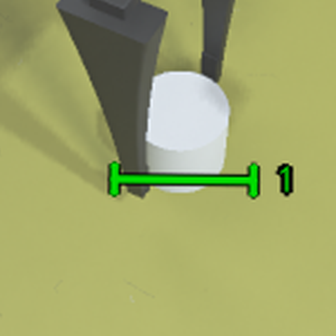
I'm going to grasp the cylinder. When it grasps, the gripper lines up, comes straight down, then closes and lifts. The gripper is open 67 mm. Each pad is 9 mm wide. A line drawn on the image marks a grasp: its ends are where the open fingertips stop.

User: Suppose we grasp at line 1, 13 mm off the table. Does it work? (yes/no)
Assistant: no
